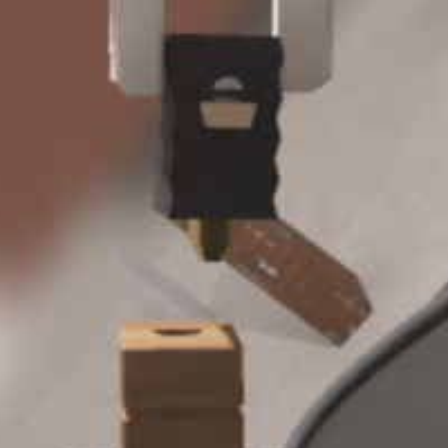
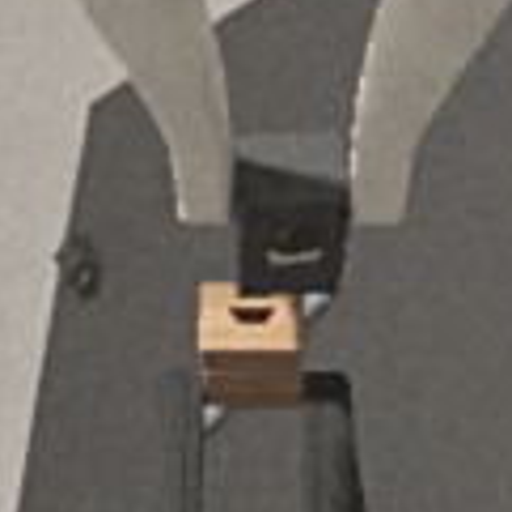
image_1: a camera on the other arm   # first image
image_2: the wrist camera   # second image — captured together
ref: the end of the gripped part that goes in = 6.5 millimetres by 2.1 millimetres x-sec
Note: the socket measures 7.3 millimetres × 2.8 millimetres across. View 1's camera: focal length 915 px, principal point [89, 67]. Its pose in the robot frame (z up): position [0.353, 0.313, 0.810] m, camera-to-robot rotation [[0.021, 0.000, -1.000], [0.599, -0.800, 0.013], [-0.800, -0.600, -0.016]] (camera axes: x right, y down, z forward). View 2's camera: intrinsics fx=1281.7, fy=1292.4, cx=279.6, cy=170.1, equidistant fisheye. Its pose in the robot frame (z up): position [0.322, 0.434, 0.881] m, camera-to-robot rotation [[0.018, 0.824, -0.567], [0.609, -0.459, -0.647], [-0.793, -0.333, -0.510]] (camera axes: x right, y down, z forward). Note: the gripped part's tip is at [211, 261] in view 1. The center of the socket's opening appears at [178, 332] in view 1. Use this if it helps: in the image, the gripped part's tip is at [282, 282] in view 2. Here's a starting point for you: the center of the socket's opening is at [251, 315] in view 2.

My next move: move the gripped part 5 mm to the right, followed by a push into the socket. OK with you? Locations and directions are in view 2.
Not yet. That move goes the wrong way. Tilt the gripped part's rear end 2 degrees to the left and 2 degrees further from the camera, pivoting on its tip. Twist it 6 degrees clockwise, as seen from its rear end. Shift the gripped part 5 mm to the left. Then push it straight in.
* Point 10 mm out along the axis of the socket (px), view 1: [177, 259]
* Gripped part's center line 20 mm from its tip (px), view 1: [216, 116]
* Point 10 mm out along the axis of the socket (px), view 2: [250, 283]
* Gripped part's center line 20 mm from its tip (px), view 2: [288, 213]
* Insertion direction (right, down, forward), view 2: [0.00, 0.57, 0.82]
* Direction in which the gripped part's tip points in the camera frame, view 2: [-0.04, 0.54, 0.84]
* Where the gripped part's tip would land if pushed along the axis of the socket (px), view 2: [282, 312]
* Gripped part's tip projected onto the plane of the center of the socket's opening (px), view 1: [212, 330]

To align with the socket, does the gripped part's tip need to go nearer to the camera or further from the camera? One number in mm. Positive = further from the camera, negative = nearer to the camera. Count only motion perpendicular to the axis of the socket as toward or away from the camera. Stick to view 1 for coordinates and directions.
-1
